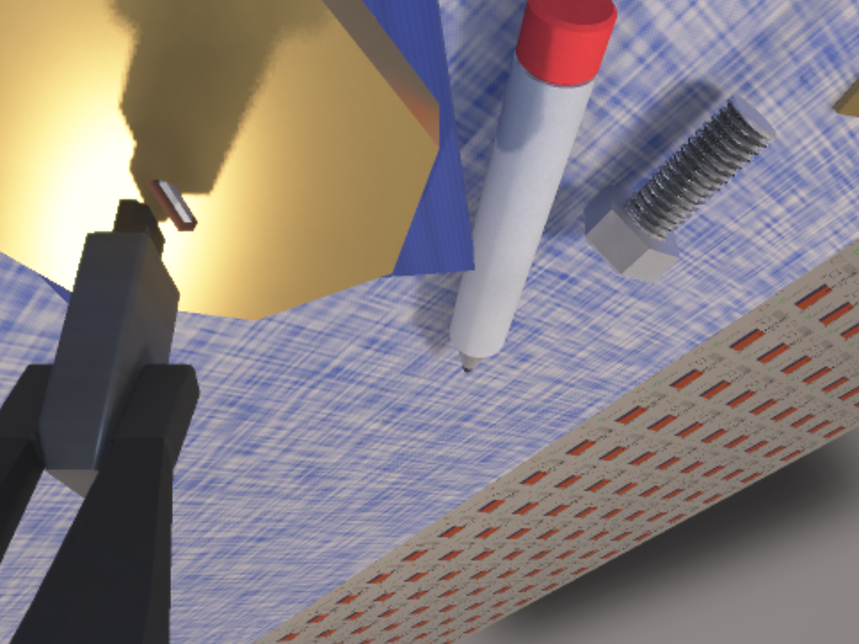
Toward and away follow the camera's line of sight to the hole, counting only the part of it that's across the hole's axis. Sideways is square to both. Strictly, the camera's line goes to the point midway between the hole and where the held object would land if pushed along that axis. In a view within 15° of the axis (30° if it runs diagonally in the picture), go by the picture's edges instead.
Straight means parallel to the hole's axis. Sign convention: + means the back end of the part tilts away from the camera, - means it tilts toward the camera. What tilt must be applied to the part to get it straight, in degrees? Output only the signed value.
-2.2

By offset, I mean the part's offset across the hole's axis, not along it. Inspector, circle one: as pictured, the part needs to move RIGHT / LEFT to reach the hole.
Right

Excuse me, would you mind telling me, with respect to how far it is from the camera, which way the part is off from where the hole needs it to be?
Too far from the camera

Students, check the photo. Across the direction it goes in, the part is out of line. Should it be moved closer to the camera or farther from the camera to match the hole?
Closer

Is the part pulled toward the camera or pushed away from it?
pushed

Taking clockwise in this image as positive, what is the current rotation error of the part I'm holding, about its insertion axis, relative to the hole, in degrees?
+8.2°
